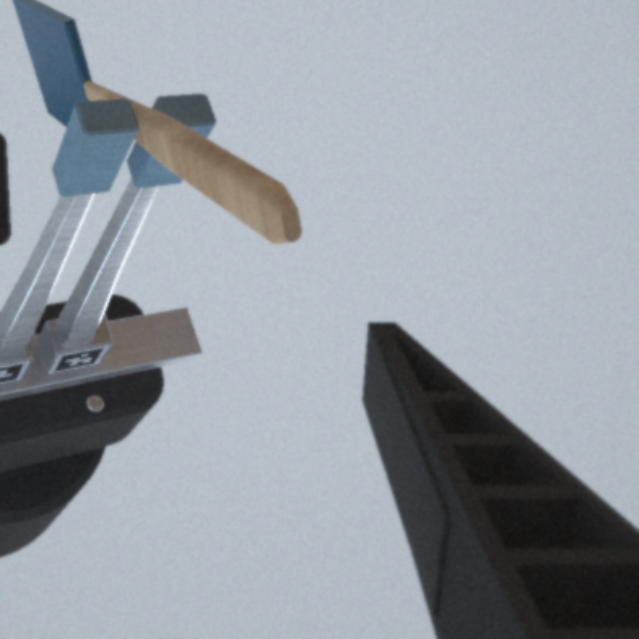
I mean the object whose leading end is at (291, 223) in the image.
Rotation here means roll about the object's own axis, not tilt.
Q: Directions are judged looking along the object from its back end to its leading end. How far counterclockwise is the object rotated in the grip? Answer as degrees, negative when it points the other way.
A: -16.2
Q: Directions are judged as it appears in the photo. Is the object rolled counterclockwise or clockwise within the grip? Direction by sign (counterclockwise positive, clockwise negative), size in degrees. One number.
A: 16.2
